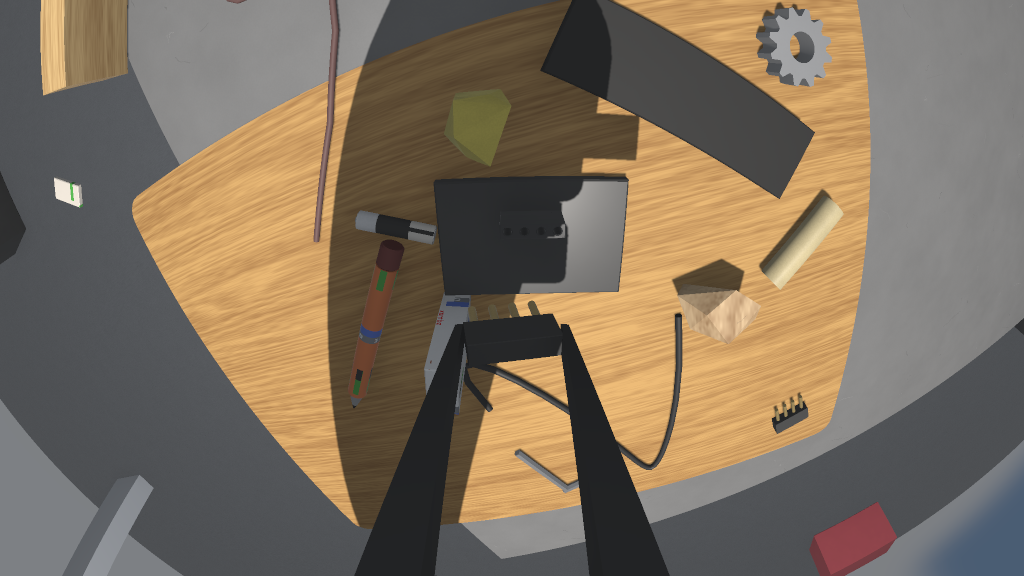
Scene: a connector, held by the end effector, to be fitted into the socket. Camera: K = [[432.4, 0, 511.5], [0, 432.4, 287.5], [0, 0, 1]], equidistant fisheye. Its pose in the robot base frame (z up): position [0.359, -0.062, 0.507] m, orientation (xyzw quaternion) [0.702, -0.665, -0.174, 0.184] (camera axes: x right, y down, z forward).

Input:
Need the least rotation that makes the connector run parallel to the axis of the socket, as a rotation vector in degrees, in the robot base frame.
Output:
[-10, -1, 0]

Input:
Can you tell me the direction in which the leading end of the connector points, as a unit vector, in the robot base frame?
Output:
[-0.02, 0.18, -0.98]

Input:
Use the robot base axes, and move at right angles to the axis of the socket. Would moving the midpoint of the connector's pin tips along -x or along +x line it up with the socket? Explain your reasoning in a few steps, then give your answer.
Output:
Move right ≈ 14.4 mm, along [0.09, -1.00, 0.00]
Move farther from the camera ≈ -12.9 mm, along [-1.00, -0.09, 0.00]
x: 14.4 × 0.09 + -12.9 × -1.0 = 14.2 mm
Final answer: +x

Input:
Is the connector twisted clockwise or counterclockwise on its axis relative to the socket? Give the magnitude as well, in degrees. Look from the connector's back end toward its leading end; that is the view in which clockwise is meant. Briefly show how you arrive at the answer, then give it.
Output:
Across its leading end, its midline runs from [468, 309] to [534, 303]
Matched to the socket, that would run from [468, 310] to [534, 302]
So it's rolled about 1° clockwise
Final answer: 1° clockwise

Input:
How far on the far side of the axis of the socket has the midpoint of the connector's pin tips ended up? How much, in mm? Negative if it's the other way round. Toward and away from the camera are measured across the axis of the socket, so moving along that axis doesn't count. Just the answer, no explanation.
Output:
12.9

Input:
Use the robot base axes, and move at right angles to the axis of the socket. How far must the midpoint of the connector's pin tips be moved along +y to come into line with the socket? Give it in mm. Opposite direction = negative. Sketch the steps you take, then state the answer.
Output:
Move right ≈ 14.4 mm, along [0.09, -1.00, 0.00]
Move farther from the camera ≈ -12.9 mm, along [-1.00, -0.09, 0.00]
y: 14.4 × -1.0 + -12.9 × -0.09 = -13.2 mm
Final answer: -13.2

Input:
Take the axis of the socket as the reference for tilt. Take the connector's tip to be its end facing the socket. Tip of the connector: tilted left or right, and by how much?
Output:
Left by 10°

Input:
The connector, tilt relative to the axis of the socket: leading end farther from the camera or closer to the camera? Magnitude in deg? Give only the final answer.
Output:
0°
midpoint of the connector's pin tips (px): [501, 306]
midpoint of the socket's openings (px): [532, 231]
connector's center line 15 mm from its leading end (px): [508, 327]
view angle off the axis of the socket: 22°
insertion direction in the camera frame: [0.00, -0.49, 0.87]
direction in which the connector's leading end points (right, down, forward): [-0.18, -0.47, 0.86]
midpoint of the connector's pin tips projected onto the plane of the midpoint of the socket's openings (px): [503, 256]
